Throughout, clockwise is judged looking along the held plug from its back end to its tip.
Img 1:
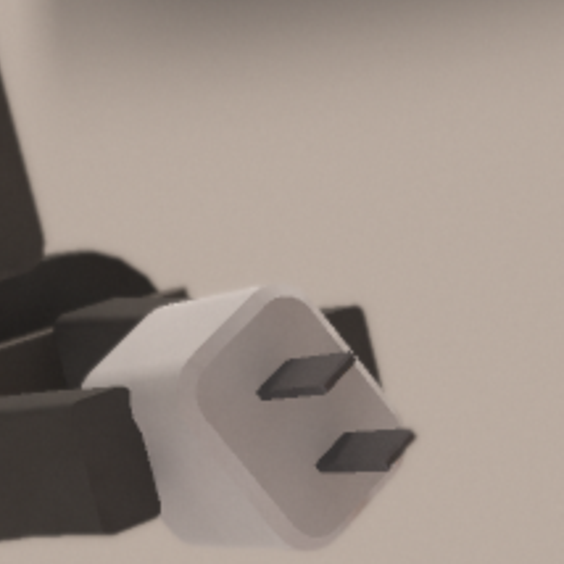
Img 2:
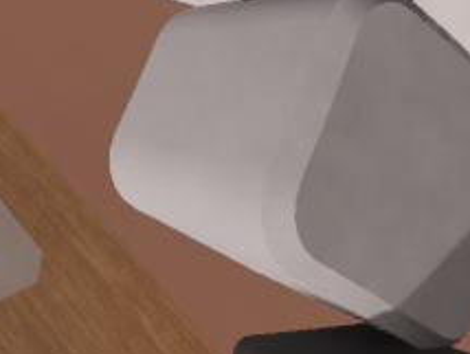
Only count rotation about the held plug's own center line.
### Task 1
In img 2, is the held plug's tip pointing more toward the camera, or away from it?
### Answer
Away
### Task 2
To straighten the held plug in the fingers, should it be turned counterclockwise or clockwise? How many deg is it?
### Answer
Counterclockwise, 25°
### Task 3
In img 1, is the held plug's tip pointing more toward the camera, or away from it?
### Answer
Toward
